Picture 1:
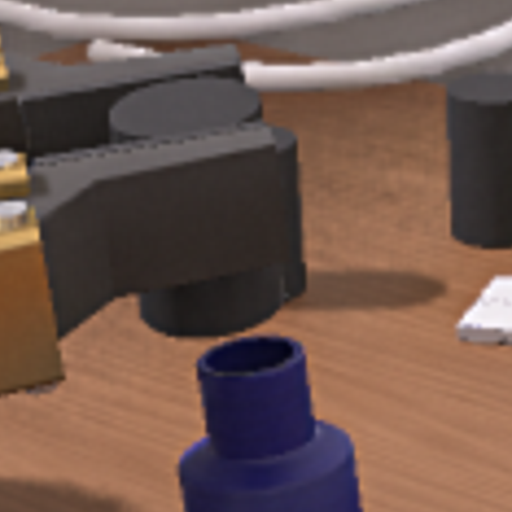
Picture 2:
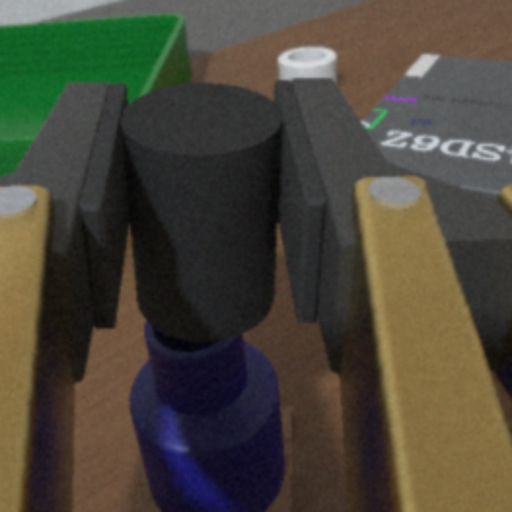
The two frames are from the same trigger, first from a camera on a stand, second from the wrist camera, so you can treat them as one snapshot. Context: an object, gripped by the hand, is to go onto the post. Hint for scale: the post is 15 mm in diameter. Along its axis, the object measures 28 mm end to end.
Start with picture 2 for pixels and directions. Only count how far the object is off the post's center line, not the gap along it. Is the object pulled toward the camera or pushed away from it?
pulled

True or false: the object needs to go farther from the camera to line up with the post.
True

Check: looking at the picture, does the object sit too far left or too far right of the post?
Too far right

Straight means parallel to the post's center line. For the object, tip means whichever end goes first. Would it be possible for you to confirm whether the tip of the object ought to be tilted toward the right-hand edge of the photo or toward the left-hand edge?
It ought to be tilted toward the right-hand edge.

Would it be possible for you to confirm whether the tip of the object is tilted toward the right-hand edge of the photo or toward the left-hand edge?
It is tilted toward the left-hand edge.
